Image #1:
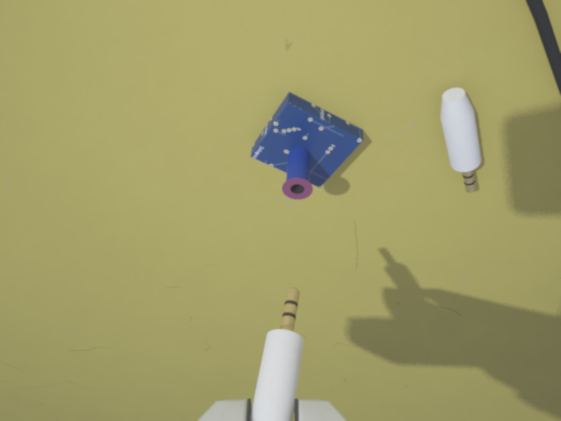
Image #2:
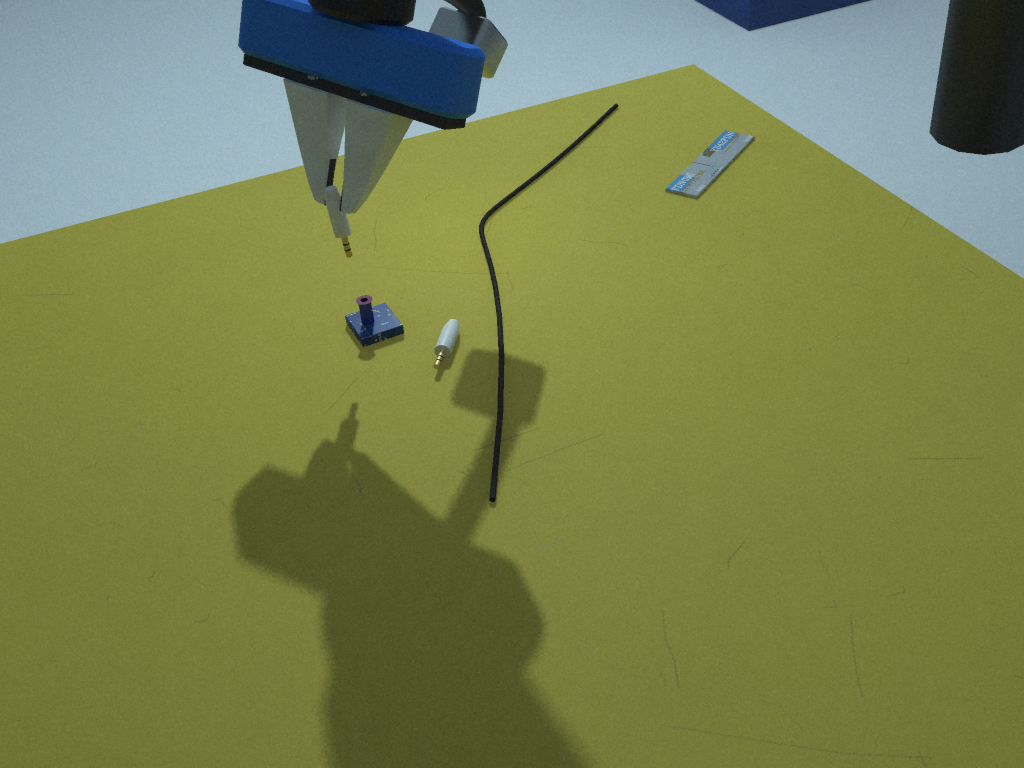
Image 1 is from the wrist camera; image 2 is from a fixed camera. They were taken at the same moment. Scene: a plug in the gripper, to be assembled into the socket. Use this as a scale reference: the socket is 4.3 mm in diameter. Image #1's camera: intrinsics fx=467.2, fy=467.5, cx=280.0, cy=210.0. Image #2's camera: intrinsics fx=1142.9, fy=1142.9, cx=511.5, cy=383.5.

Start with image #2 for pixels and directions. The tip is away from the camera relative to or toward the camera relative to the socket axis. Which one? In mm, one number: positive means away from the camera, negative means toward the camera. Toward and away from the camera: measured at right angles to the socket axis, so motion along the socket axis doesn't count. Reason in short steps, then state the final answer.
Image #2: tip at (349, 256), socket at (364, 299)
Image #1: tip at (293, 289), socket at (297, 189)
Let g be the gap along the axis, d the offset away from image #2's camera, and s the offset to the right in image #2
s ≈ -3.7 mm
In image #2 it looks 24.3 mm out along the axis: 0.84 g + 0.55 d = 24.3
In image #1 it looks 26.8 mm out along the axis: 0.72 g - 0.48 d - 0.5 s = 26.8
Solving: g = 31.8 mm, d = -4.3 mm
So: -4.3
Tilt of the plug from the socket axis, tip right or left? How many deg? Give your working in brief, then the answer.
Tip at (349, 256)
30 mm back along its center line: (335, 207)
If it were straight, that would be at (340, 207)
The difference has a component of 4.5 px left
At about 1.92 px/mm, that's 4.5 / 1.92 = 2.3 mm
Its back end leans asin(2.3 / 30) = 4° that way, so its tip points right
So: Right, 4°
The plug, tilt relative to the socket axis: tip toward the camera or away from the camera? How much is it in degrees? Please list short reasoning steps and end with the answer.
Tip at (349, 256)
30 mm back along its center line: (335, 207)
If it were straight, that would be at (340, 207)
The difference has a component of 1.8 px away from the camera
At about 0.93 px/mm, that's 1.8 / 0.93 = 1.9 mm
Its back end leans asin(1.9 / 30) = 4° that way, so its tip points toward the camera
So: Toward, 4°
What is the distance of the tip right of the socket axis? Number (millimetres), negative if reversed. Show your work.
Tip at (349, 256), socket at (364, 299)
Gap along the axis ≈ 31.9 mm
Pushed straight in, it lands at (358, 305)
Its miss has a component of 6.6 px left
Scale that way ≈ 1.8 px/mm
Offset = 6.6 / 1.8 = 3.7 mm
So: -3.7
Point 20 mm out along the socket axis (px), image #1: (294, 241)
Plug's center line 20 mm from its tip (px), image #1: (281, 361)
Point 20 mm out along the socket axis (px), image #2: (358, 269)
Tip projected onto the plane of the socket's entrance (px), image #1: (298, 201)
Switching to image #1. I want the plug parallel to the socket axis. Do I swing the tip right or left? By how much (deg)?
Left, 6°
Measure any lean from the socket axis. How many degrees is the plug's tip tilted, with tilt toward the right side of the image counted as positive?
6°
